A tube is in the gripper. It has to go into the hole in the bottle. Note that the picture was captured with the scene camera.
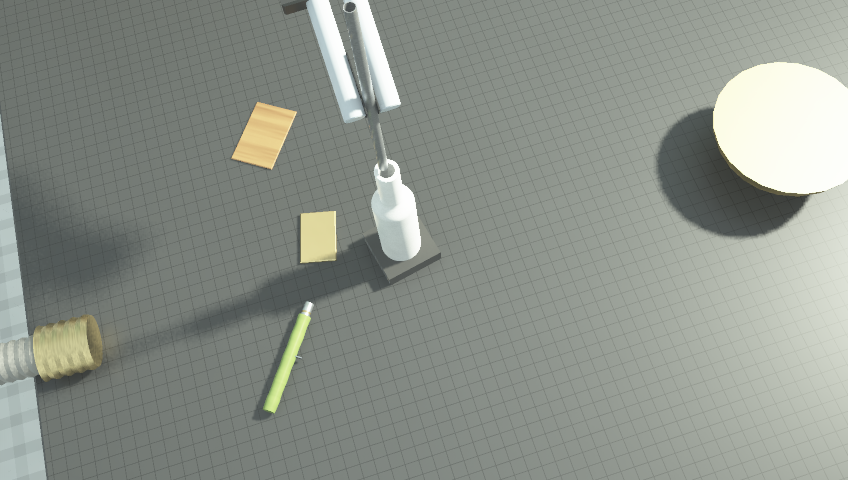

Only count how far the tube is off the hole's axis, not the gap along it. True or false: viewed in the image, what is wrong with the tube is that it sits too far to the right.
False
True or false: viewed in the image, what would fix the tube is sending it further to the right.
True
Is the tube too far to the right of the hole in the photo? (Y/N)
N
